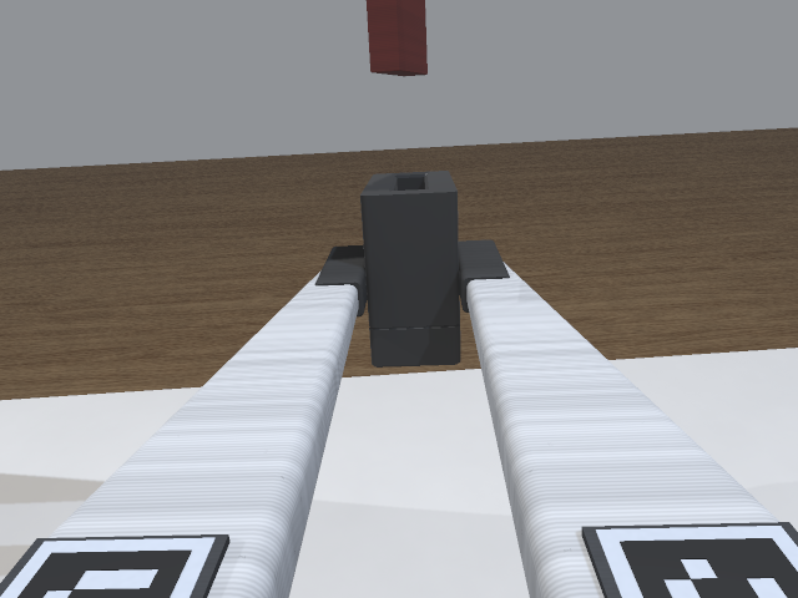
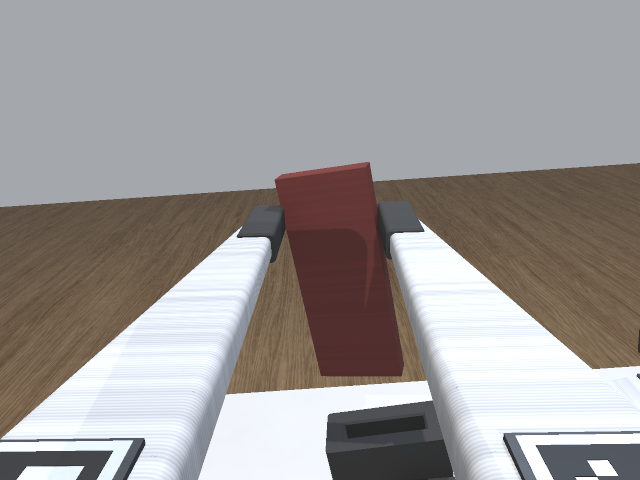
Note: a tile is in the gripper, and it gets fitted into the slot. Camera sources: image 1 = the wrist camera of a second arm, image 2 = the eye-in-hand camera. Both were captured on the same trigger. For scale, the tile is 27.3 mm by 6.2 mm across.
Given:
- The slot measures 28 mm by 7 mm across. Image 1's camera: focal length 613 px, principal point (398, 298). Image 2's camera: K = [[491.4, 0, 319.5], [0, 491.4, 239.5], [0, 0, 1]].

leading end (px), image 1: (401, 73)
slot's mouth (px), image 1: (409, 181)
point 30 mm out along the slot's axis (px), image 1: (403, 42)
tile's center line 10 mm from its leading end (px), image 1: (399, 25)
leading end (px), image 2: (362, 371)
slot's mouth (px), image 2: (384, 425)
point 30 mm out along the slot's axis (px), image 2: (369, 352)
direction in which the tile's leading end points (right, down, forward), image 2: [0.20, 0.93, 0.32]
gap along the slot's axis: 23.8 mm
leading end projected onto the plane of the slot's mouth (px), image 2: (373, 428)
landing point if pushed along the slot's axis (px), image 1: (406, 179)
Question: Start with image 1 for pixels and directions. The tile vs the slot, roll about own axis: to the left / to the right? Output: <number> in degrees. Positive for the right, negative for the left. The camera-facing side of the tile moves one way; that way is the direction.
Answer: -13
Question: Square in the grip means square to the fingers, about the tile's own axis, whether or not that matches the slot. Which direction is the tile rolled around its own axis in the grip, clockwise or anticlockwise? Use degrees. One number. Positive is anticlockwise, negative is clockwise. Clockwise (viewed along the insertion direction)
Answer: -15
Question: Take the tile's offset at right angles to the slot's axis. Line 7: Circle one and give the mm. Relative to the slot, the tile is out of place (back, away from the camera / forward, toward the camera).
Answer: Back, away from the camera, 3.6 mm
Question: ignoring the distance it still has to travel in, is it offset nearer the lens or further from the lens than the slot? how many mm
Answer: further from the lens, 3.6 mm
